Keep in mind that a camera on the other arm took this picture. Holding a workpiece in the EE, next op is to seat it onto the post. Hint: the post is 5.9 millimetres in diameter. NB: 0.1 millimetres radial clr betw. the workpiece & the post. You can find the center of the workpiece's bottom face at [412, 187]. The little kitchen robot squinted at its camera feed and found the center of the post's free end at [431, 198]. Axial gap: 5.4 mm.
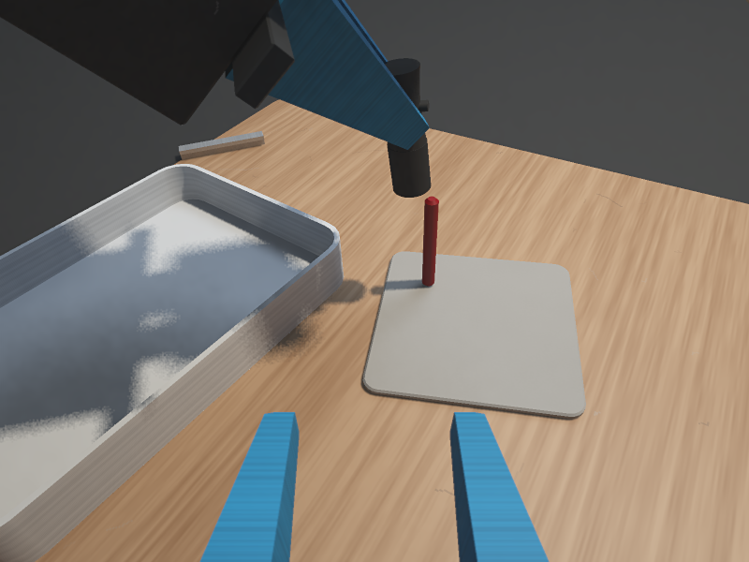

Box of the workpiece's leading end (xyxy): [393, 177, 431, 198]
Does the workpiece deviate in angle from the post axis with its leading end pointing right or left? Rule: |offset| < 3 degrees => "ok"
Right
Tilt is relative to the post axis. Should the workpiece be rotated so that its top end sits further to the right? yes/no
yes
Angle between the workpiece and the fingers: 39 degrees
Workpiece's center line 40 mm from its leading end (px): [401, 90]
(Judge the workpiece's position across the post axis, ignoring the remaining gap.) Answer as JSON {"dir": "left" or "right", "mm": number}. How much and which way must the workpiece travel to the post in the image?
{"dir": "right", "mm": 8.1}
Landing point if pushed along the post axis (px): [411, 198]
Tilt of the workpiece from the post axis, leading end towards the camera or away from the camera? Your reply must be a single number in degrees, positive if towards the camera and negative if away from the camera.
+1
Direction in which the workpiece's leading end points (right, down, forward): [0.14, 0.74, 0.66]
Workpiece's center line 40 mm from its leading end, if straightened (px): [413, 90]
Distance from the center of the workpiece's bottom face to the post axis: 8.1 mm
